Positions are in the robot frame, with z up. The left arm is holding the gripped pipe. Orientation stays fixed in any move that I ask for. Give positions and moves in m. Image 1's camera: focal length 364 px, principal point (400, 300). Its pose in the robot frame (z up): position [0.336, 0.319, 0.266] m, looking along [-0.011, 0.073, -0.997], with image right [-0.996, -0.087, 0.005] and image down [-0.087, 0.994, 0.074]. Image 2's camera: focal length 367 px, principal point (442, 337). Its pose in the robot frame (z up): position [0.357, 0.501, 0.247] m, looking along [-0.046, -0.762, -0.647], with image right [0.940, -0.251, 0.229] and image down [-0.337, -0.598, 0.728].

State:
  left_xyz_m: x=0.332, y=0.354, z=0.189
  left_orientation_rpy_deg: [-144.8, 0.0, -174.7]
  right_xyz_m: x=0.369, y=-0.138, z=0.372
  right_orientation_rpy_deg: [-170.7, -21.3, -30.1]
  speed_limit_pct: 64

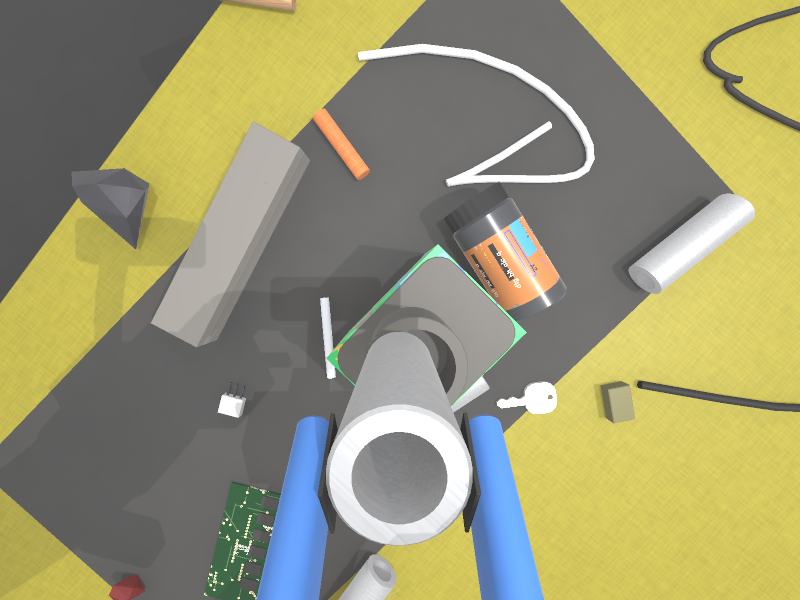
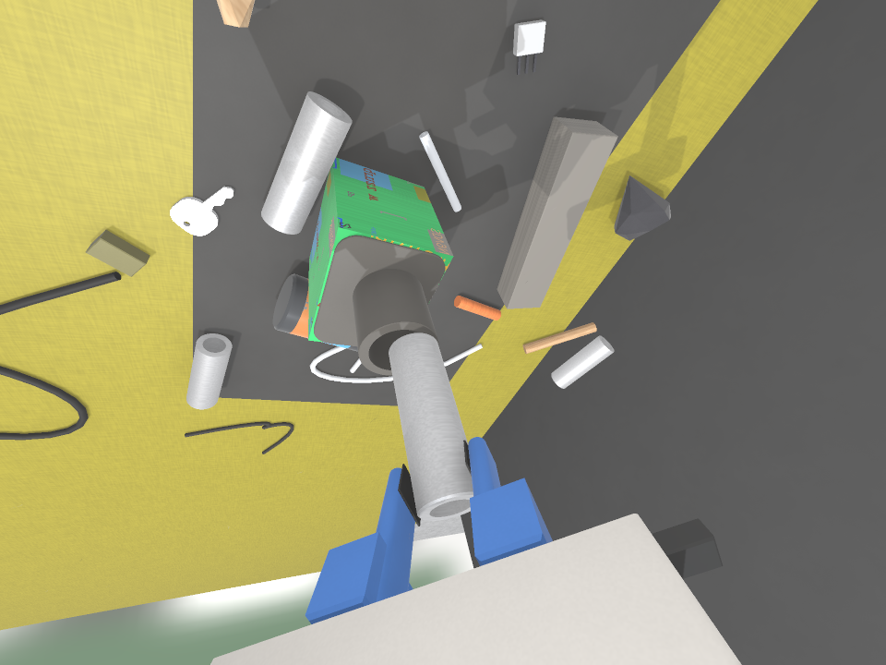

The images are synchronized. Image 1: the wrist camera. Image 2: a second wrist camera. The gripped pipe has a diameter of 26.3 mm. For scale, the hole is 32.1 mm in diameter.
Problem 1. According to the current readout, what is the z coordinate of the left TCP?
0.189 m
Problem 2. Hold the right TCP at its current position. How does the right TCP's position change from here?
x=0.000, y=0.000, z=0.000
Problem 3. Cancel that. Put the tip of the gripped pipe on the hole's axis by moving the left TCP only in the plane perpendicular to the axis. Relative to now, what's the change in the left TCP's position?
x=-0.007, y=0.002, z=0.000
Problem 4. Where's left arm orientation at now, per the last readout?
[-144.8, 0.0, -174.7]
